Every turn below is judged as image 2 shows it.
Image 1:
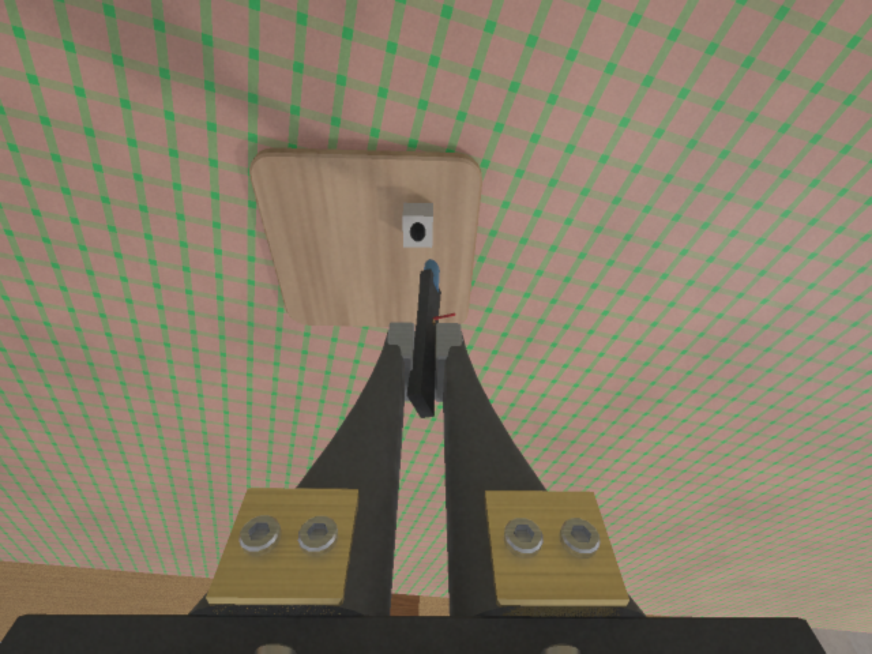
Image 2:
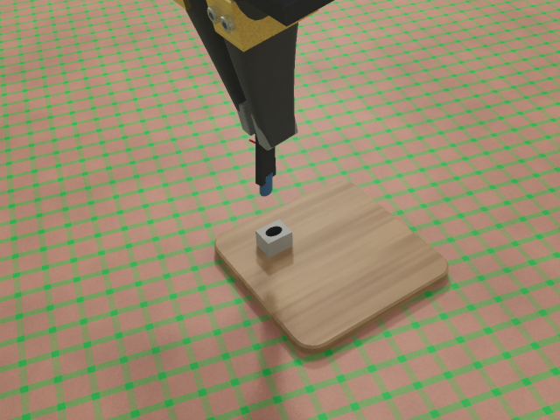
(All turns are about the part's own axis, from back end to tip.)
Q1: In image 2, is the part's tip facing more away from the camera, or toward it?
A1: Away
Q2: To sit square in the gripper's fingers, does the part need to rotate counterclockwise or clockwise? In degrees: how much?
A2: Clockwise, 20°
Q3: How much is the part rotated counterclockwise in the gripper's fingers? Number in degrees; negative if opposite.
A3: 20
